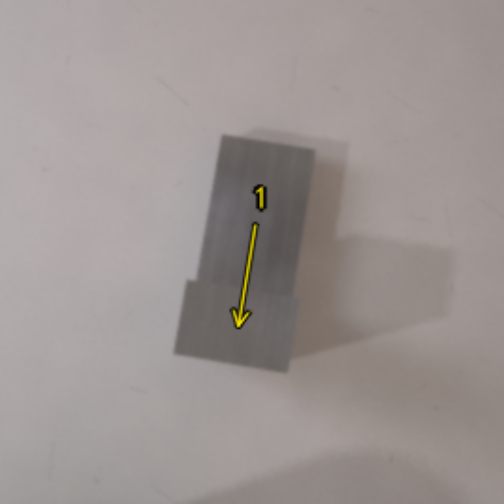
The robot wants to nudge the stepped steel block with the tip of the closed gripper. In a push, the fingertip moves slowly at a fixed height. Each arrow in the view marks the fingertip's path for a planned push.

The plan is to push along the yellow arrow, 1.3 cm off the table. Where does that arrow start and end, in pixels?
From (255, 224) to (238, 326)

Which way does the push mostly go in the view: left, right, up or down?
down

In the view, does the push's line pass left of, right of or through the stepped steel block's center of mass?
Through it

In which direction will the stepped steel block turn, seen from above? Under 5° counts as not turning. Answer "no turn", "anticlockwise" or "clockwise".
no turn
